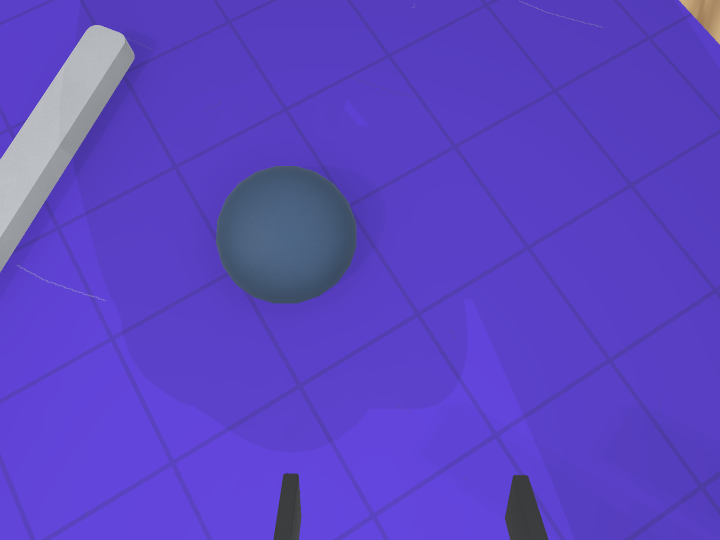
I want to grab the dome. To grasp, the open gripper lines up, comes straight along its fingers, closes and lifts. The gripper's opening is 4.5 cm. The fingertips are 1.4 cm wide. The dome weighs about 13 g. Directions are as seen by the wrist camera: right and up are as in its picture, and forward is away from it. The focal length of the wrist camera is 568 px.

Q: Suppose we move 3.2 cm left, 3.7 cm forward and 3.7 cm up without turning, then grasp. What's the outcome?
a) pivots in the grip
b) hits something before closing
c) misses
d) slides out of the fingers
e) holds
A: c

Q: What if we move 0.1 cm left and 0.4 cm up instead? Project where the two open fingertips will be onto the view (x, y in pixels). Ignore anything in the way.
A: [297, 476] and [504, 477]

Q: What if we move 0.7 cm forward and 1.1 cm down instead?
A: [303, 530] and [498, 531]

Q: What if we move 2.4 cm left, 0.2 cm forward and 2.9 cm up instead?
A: [194, 356] and [398, 357]

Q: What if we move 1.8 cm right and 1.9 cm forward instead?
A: [379, 464] and [559, 465]

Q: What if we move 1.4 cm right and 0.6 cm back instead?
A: [363, 505] and [582, 507]
